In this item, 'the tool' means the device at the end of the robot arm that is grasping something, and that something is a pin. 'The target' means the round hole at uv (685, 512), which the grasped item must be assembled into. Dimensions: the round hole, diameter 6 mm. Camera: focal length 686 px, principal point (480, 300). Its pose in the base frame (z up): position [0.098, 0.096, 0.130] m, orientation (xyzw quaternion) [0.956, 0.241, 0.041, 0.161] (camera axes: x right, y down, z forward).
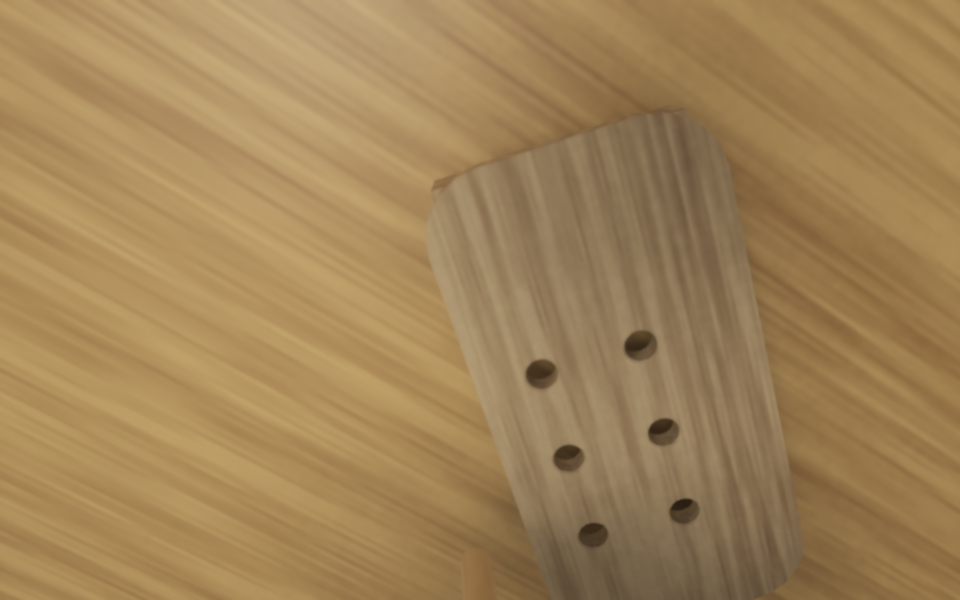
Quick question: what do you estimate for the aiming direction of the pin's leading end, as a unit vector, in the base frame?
[0.05, -0.22, -0.97]

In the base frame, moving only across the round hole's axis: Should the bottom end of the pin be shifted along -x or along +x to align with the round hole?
+x

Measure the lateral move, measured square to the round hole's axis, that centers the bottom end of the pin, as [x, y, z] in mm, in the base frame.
[36.3, 19.3, 0.0]

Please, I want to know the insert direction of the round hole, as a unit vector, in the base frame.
[0.00, 0.00, -1.00]

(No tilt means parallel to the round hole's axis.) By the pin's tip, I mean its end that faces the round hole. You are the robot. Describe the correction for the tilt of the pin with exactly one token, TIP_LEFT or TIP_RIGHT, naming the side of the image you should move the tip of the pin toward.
TIP_RIGHT

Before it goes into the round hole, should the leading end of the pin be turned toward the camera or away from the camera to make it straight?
toward

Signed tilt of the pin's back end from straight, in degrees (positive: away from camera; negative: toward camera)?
-12°

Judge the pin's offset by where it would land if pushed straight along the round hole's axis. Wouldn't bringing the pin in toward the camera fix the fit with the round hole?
No
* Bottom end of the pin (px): (475, 562)
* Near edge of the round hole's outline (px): (683, 499)
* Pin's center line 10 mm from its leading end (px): (479, 592)
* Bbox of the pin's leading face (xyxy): [460, 547, 490, 576]
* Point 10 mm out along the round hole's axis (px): (700, 546)
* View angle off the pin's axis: 28 deg
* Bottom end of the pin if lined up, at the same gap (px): (708, 563)
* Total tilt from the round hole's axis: 13 deg
